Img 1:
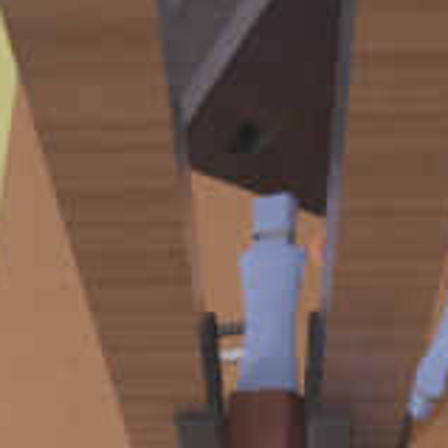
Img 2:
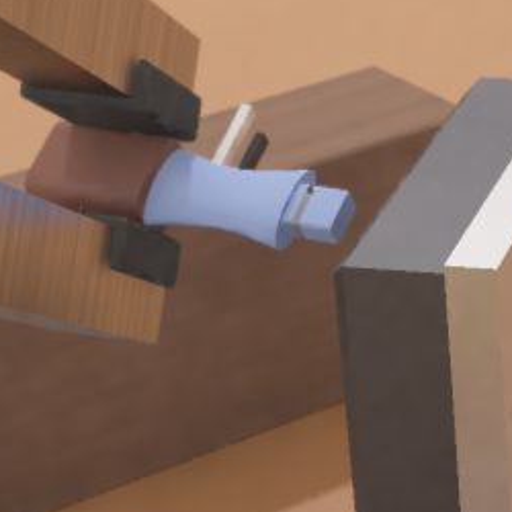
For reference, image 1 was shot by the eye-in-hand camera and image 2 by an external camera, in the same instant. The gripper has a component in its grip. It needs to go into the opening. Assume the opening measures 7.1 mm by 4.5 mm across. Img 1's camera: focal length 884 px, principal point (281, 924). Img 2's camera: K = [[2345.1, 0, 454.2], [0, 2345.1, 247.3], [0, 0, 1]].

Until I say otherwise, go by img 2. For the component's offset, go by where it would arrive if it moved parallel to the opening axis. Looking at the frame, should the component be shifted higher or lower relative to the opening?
Higher
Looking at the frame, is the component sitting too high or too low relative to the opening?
Too low
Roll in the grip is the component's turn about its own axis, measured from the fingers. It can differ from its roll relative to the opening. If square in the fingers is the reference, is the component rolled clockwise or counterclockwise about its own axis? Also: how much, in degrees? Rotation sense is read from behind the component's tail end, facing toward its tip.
27° counterclockwise
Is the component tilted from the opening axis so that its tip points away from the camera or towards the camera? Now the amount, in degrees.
10° towards
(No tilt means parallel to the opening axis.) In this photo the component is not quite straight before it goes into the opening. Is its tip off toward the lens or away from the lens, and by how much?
Toward the lens, 10°
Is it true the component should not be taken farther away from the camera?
No
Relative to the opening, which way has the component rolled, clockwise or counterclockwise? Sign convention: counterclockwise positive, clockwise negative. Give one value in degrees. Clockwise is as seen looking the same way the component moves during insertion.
-31
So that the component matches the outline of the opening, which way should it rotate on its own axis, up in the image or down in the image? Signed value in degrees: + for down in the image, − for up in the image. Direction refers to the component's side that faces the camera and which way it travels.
-31
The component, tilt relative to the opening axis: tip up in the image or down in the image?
down
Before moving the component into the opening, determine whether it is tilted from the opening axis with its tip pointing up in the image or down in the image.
down
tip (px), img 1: (275, 201)
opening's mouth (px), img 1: (248, 140)
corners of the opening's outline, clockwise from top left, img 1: (247, 120), (271, 130), (249, 159), (225, 150)
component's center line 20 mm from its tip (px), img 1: (269, 349)
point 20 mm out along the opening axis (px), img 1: (255, 278)
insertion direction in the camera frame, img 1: [-0.06, -0.99, -0.14]
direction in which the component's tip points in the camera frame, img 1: [0.06, -0.95, -0.30]
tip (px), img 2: (343, 217)
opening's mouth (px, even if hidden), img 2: (447, 199)
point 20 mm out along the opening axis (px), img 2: (298, 190)
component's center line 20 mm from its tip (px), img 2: (209, 194)
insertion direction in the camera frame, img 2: [0.96, 0.06, -0.27]
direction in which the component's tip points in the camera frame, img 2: [0.89, 0.15, -0.44]
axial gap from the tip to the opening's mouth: 11.9 mm
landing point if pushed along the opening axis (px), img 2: (434, 223)
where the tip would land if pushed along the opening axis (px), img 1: (271, 115)
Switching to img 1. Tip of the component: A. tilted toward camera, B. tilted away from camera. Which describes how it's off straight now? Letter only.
A
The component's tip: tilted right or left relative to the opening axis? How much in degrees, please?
7° right
